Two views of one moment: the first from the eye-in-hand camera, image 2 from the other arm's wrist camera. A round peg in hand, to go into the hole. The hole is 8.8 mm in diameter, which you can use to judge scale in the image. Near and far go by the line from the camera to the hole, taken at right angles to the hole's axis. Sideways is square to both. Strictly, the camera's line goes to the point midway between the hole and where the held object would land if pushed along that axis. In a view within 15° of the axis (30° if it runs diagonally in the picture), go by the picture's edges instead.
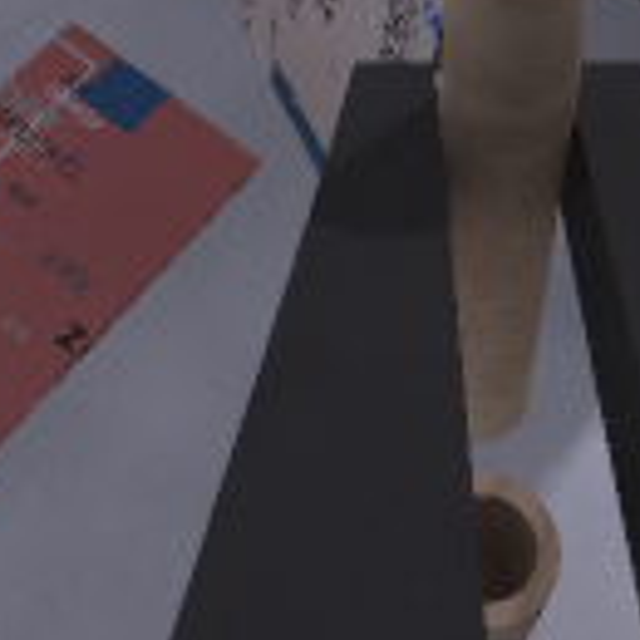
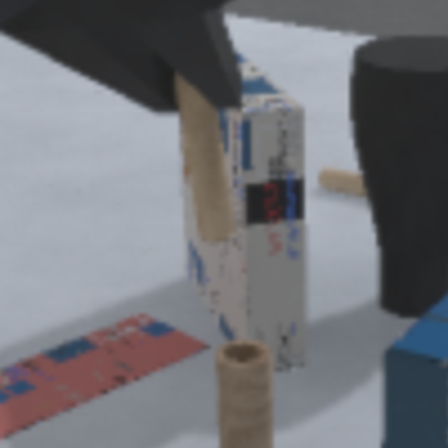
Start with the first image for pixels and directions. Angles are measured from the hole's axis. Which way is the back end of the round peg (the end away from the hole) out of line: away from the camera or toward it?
Toward it

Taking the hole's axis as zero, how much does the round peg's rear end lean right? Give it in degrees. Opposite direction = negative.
-5.5

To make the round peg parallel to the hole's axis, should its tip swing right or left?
left
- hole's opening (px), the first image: (486, 547)
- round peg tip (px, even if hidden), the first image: (476, 394)
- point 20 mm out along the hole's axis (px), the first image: (527, 448)
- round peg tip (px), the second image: (218, 238)
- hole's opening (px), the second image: (243, 352)
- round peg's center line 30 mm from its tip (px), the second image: (197, 102)
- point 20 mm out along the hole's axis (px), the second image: (241, 270)
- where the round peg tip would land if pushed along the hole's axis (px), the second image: (222, 349)
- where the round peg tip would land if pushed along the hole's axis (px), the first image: (428, 533)

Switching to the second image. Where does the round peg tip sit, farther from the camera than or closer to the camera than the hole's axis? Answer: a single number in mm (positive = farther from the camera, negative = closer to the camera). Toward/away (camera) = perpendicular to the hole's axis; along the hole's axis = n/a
+1.9
